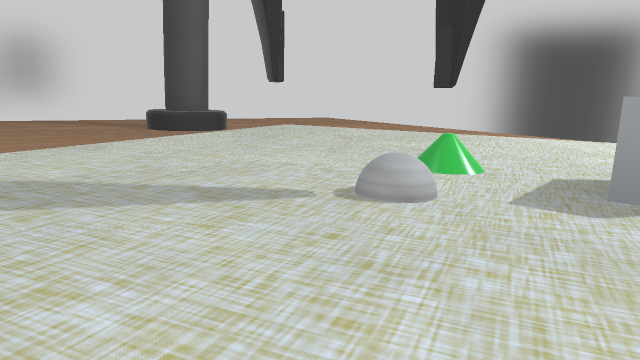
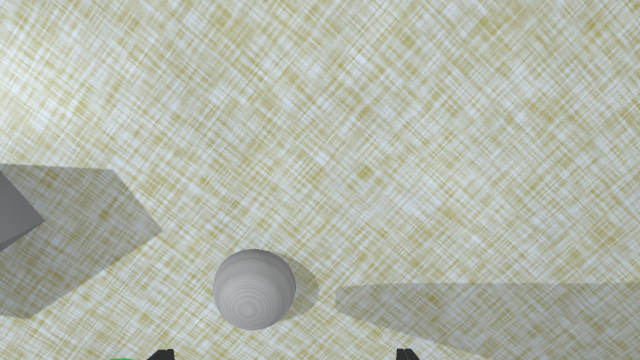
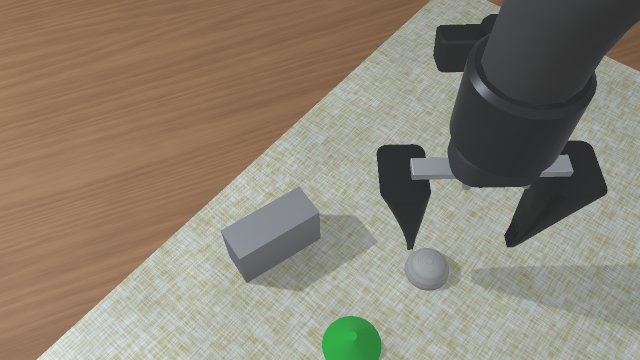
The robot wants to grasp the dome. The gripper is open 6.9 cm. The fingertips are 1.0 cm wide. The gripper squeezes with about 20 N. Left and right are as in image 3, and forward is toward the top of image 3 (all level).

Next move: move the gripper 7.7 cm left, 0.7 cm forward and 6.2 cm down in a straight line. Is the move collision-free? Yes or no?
No
